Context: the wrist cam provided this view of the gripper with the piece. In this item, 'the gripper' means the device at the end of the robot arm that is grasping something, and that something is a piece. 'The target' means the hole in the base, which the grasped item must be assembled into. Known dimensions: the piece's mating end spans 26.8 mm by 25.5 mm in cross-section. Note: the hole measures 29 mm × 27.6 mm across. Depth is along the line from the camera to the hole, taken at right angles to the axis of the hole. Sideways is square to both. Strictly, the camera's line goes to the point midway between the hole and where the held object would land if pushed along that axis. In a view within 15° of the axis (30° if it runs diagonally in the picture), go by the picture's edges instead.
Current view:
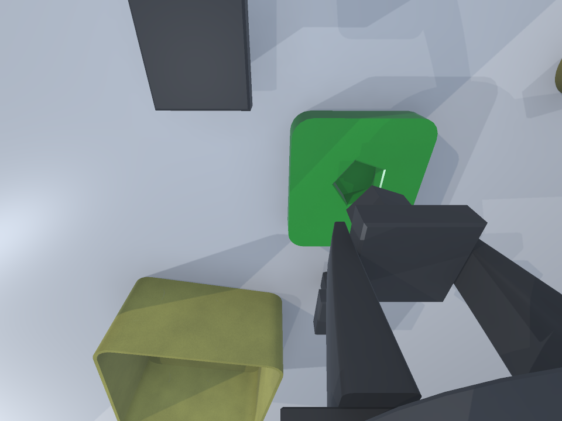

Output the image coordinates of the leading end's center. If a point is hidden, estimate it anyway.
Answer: (374, 208)

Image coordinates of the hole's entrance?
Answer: (359, 184)

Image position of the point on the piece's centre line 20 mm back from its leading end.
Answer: (389, 234)

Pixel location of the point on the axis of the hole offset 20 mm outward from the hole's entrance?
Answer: (369, 202)

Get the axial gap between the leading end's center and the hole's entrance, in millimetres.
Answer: 28.9

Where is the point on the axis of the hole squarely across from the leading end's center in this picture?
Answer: (375, 211)

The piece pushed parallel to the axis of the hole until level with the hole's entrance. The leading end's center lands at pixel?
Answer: (358, 181)

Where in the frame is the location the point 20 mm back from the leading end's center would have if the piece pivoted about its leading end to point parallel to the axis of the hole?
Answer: (389, 234)

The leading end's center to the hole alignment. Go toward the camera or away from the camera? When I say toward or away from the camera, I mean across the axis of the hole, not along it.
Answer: Away

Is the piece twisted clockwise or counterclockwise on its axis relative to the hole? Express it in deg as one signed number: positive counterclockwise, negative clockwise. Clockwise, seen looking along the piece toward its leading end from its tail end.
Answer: 0

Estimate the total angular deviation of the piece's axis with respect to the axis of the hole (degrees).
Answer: 0
